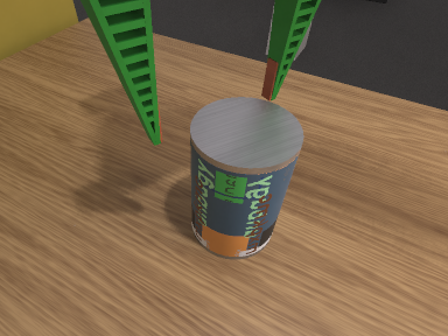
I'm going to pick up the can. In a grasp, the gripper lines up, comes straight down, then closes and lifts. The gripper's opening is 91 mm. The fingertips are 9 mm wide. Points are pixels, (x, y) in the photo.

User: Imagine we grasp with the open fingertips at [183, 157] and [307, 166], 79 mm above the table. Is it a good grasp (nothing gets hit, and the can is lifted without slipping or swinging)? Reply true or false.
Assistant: true
